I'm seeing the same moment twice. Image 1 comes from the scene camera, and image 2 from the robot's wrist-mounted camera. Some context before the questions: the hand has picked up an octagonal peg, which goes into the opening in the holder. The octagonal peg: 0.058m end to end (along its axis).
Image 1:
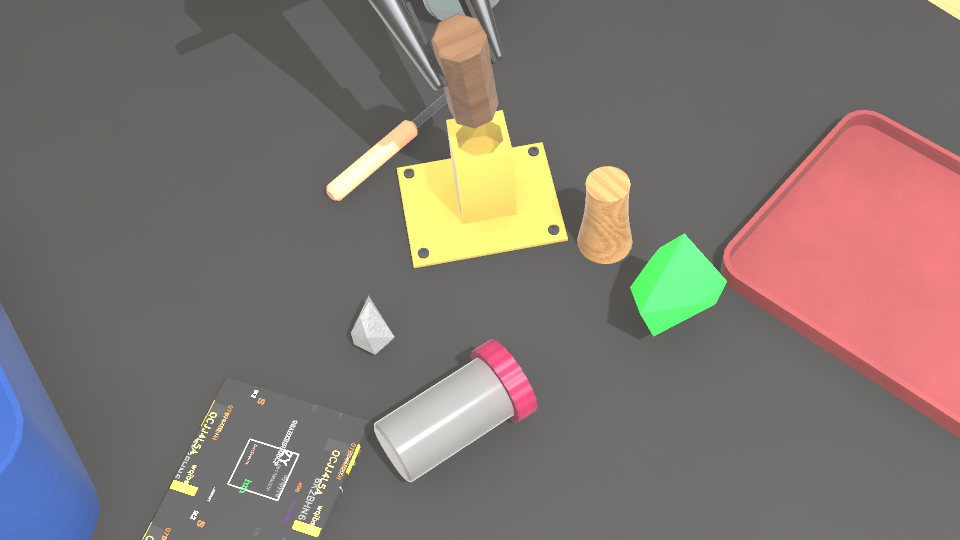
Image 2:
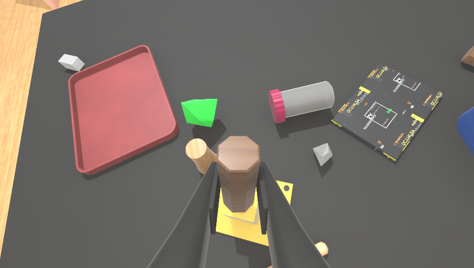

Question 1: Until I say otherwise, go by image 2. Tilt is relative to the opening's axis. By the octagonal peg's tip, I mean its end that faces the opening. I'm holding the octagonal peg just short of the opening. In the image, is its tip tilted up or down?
Down

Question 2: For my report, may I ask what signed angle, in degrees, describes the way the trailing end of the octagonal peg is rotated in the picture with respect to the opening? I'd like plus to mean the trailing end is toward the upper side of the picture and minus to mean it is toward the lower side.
+12°

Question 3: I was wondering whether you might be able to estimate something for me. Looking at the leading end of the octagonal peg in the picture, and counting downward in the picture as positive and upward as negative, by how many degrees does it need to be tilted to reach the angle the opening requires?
-12°

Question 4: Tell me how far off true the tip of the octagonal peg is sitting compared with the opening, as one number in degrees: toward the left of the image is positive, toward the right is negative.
7°

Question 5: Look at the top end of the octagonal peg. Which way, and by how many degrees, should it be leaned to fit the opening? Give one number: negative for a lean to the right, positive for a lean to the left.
+7°

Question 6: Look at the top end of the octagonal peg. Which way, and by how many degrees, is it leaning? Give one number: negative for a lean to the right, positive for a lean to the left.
-7°

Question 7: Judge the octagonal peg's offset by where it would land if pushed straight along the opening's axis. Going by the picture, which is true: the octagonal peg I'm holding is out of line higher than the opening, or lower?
lower

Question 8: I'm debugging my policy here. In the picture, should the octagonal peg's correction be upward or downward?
Upward

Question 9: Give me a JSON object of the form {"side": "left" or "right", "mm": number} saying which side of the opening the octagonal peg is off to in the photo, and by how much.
{"side": "right", "mm": 0.8}

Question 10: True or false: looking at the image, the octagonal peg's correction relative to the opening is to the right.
False

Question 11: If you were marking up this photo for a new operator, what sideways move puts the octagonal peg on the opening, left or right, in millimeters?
Left, 0.8 mm
